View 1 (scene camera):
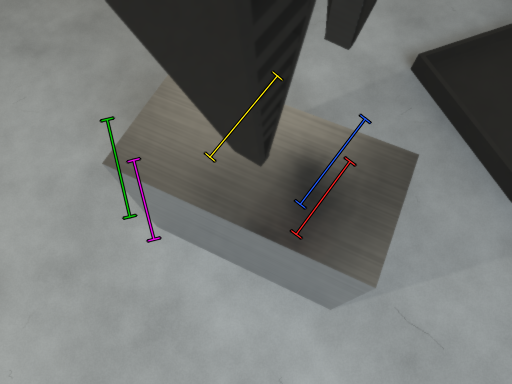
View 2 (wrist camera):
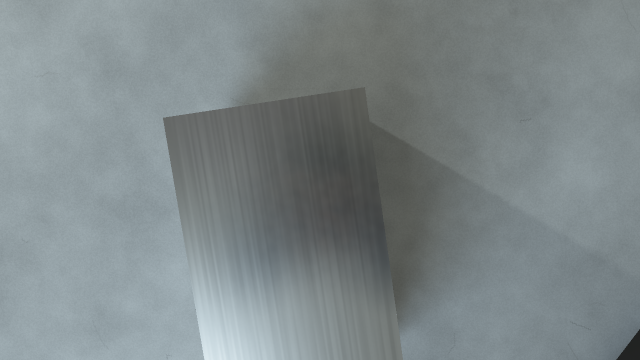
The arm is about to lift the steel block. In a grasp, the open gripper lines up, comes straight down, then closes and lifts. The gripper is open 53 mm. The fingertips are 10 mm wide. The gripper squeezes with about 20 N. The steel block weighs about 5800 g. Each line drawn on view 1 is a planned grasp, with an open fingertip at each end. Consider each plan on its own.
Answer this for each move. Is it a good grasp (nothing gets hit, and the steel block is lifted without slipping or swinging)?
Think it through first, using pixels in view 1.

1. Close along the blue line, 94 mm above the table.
Open fingertips: (300, 204) and (365, 118)
Way in: clear.
Between the pads: nothing. They close 3 mm short of it.
Answer: No

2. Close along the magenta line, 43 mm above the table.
Open fingertips: (133, 160) and (153, 239)
Way in: clear.
The fingers overlap it by 48 mm from their tips.
They meet a corner or a slope.
That's too steep for friction to hold.
Answer: No
